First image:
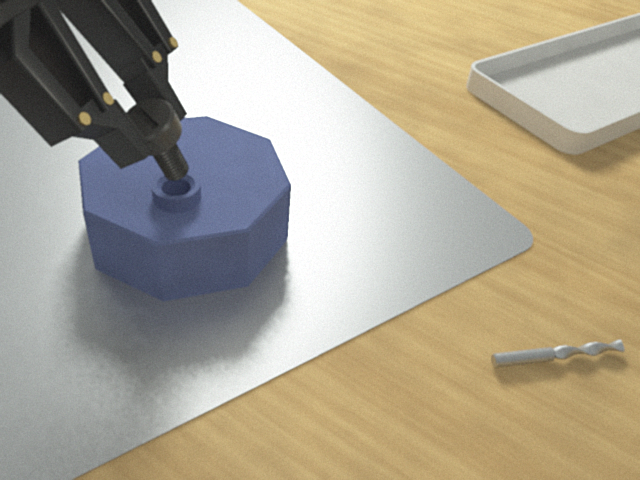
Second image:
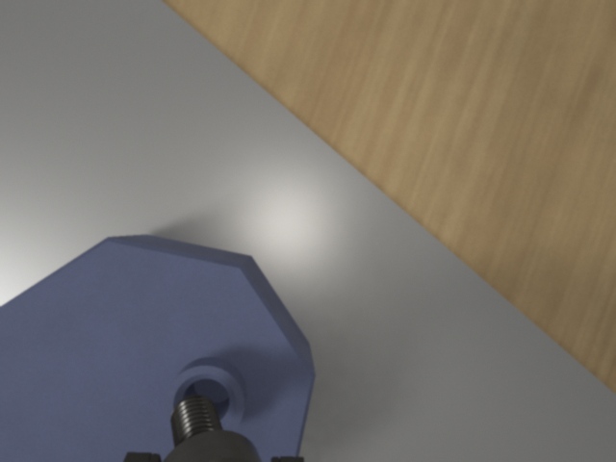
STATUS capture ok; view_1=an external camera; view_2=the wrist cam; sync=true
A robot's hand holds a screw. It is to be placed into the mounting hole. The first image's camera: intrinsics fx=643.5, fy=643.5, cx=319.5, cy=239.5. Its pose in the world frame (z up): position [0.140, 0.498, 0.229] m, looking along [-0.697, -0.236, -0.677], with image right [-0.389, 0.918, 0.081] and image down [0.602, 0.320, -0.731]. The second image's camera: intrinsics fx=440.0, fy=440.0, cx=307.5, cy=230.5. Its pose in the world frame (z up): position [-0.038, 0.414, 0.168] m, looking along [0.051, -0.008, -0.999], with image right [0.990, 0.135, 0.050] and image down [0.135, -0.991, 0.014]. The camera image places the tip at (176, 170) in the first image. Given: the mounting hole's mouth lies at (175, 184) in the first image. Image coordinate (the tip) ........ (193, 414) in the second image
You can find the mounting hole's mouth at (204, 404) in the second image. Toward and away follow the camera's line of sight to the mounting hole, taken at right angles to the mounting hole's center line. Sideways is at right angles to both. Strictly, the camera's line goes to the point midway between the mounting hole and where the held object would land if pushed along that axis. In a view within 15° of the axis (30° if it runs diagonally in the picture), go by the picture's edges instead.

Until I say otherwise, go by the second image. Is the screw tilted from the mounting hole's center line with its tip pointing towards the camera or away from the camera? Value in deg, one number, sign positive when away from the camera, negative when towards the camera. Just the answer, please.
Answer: 0
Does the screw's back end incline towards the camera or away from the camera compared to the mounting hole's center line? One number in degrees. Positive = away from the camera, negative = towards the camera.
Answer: 0
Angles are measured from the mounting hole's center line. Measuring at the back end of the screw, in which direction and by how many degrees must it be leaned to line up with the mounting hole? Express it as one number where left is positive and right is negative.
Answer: +21°
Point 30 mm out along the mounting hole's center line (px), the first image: (170, 127)
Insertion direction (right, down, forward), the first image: [-0.08, 0.73, 0.68]
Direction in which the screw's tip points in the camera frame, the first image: [0.16, 0.51, 0.84]
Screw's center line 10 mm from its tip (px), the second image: (198, 436)
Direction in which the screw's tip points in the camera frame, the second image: [-0.37, -0.17, 0.91]
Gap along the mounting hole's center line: 6 mm
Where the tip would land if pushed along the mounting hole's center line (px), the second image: (197, 404)
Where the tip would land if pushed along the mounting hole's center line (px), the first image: (177, 181)
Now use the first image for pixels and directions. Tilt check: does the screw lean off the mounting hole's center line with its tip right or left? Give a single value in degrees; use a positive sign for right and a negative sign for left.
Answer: +17
